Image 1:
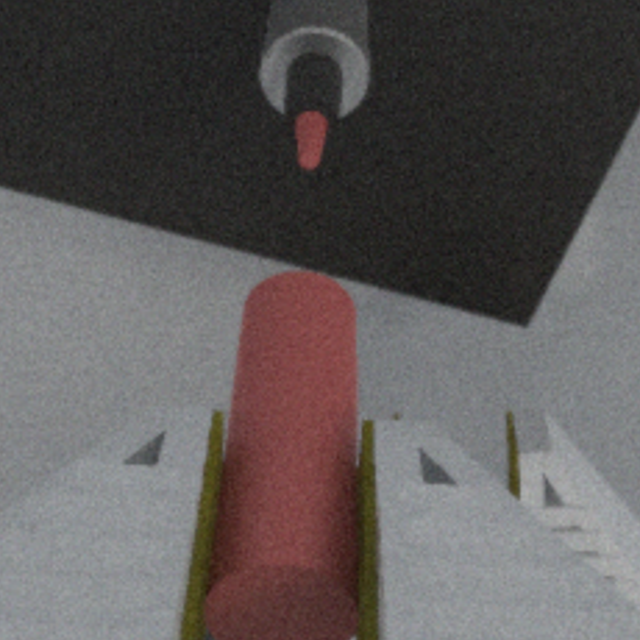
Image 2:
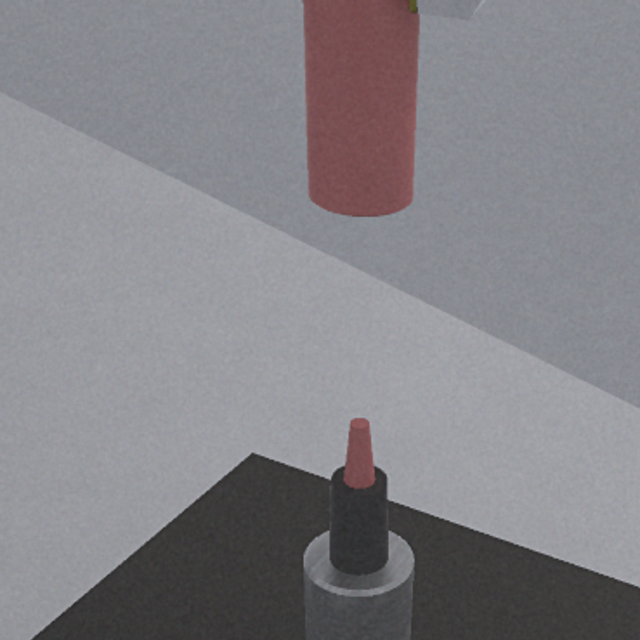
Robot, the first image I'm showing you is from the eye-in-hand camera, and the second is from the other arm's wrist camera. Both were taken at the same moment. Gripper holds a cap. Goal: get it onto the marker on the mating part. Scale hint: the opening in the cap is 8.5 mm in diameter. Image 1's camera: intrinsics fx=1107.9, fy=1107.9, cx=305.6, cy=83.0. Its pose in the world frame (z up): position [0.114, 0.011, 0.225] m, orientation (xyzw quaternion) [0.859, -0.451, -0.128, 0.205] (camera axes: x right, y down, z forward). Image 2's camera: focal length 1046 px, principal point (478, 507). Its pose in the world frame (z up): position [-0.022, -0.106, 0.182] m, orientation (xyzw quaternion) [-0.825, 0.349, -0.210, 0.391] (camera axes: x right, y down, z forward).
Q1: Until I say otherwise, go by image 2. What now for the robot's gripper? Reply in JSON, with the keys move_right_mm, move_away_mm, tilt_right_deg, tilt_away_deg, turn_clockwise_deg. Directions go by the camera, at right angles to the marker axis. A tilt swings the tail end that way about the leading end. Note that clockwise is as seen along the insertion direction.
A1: {"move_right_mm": 0.0, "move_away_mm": 0.0, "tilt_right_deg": 0, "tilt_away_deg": 0, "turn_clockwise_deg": 0}
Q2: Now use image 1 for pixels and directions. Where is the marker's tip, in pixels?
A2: (309, 160)
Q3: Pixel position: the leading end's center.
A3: (299, 314)
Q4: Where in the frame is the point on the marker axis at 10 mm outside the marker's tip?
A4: (306, 207)
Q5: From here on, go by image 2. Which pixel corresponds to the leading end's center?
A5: (360, 197)
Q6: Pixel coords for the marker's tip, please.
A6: (359, 422)
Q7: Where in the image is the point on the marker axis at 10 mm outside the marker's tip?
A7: (360, 351)
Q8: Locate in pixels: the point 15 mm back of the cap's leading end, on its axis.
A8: (361, 49)
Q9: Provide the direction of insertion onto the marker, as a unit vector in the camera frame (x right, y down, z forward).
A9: [-0.07, 0.79, 0.61]
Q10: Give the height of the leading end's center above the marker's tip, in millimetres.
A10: 28.7 mm
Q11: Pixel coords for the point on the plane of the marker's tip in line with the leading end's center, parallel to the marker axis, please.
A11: (359, 422)
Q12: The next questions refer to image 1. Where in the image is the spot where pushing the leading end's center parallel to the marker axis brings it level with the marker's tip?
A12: (309, 160)
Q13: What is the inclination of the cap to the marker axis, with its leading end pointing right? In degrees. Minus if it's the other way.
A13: 0
